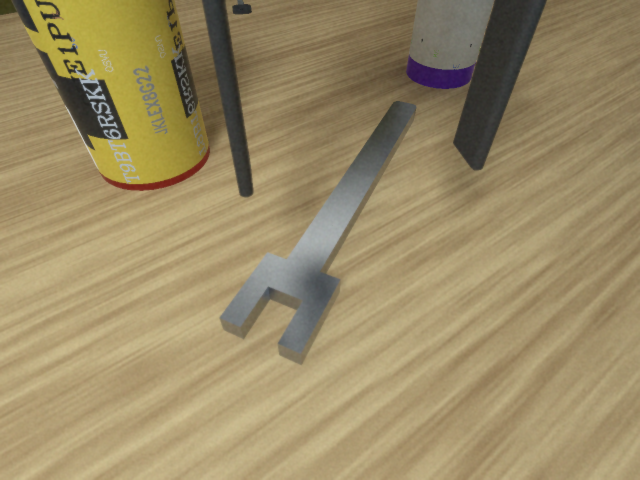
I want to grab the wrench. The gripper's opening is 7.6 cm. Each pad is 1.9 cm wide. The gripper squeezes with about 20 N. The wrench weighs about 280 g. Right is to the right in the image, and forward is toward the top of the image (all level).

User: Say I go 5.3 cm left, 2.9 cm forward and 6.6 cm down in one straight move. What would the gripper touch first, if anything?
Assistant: The wrench
